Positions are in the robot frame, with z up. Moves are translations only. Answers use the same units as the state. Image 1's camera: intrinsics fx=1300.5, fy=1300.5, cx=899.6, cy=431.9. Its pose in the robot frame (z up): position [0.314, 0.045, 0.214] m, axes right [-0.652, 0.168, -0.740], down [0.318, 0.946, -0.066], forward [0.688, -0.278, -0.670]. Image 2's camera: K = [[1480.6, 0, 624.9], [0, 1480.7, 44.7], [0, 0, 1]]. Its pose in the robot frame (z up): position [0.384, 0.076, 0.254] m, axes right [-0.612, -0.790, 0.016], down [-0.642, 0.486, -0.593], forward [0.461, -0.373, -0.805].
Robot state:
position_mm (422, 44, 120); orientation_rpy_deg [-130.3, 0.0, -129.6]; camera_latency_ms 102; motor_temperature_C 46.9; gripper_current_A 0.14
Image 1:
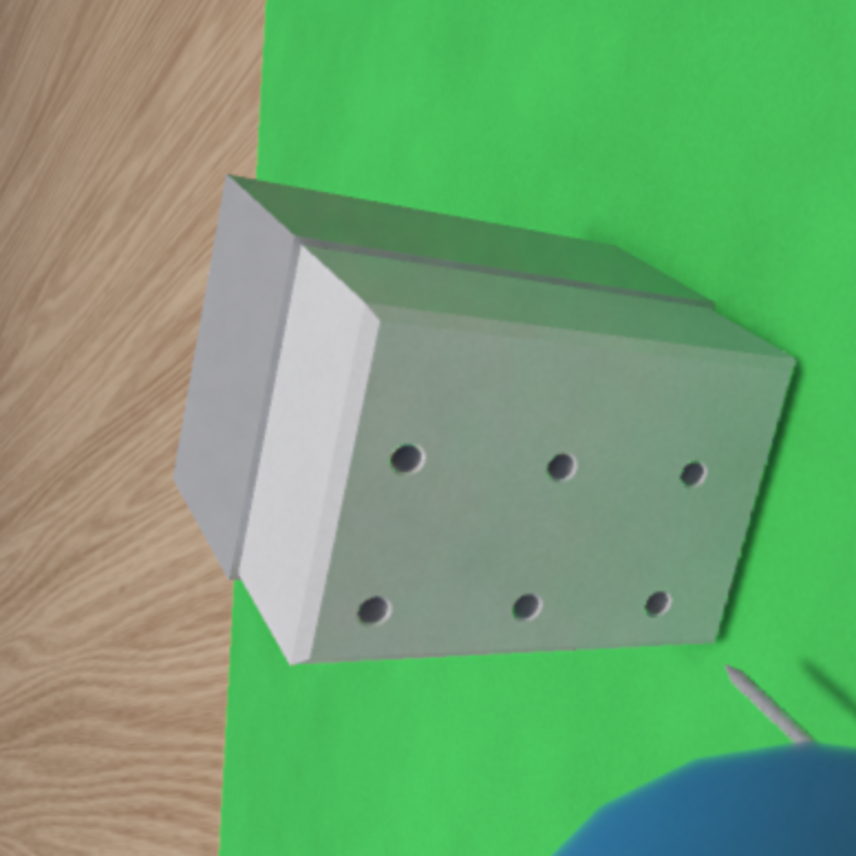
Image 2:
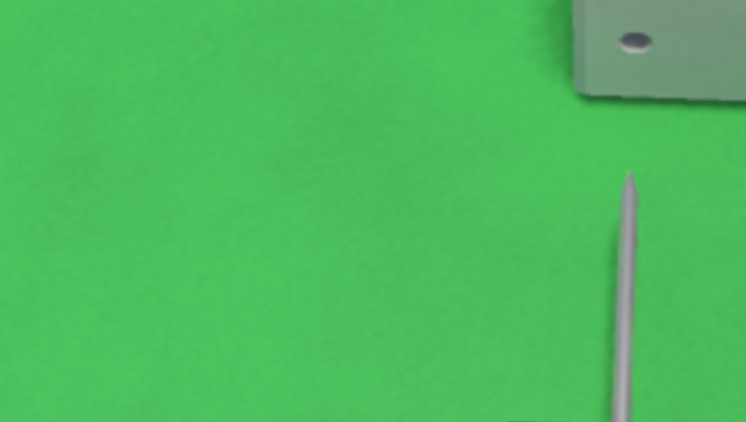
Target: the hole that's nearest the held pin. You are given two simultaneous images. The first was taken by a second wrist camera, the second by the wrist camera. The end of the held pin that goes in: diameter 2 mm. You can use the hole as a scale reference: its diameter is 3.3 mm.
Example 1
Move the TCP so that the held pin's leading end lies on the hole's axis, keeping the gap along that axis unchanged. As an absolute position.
(422, 44, 120)
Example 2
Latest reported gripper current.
0.14 A
